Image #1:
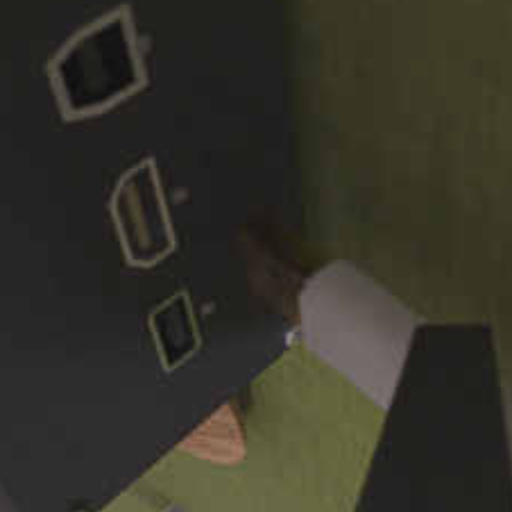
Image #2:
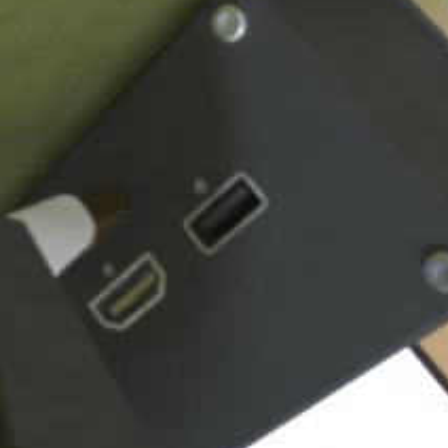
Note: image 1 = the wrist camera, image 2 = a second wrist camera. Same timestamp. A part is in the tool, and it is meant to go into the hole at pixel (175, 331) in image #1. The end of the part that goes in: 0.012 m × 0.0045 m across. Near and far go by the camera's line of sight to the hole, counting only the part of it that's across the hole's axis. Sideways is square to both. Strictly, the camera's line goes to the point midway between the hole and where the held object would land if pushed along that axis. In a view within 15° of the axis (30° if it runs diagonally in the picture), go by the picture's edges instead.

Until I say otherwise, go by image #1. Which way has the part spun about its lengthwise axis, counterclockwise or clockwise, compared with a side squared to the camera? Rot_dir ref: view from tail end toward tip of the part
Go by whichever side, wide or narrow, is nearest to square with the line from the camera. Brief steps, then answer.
Across its tip, its midline runs from (243, 259) to (270, 239)
Square to the camera, that would run from (245, 263) to (268, 235)
So it's rolled about 25° clockwise
So: Clockwise

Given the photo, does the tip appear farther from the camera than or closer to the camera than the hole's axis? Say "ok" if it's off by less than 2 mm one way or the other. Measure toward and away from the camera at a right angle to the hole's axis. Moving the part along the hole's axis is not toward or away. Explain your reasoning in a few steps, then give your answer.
Image #1: tip at (256, 249), hole at (175, 331)
Image #2: tip at (105, 216), hole at (224, 214)
Let g be the gap along the axis, d the offset away from image #1's camera, and s the offset downward in image #1
s ≈ -14.6 mm
In image #1 it looks 0.6 mm out along the axis: 0.85 g + 0.52 d + 0.03 s = 0.6
In image #2 it looks 15.8 mm out along the axis: 0.53 g - 0.7 d - 0.48 s = 15.8
Solving: g = 6.1 mm, d = -8.0 mm
So: Closer

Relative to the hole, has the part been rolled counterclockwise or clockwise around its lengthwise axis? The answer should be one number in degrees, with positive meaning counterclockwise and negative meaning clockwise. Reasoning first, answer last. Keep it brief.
Across its tip, its midline runs from (243, 259) to (270, 239)
Matched to the hole, that would run from (243, 259) to (270, 239)
So it's rolled about 0°
So: 0
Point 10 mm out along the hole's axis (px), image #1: (226, 374)
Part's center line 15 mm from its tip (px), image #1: (341, 315)
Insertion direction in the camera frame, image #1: [-0.77, -0.53, 0.35]
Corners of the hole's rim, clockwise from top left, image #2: (186, 224), (242, 175), (264, 202), (207, 251)
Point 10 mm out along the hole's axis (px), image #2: (189, 231)
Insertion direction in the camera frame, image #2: [0.65, -0.18, 0.74]
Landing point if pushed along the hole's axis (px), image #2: (127, 206)
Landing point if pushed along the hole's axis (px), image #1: (223, 224)

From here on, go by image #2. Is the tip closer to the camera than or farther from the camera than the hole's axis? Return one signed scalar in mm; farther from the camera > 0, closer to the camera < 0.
15.1

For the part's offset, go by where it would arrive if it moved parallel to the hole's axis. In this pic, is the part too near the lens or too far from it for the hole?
Too far
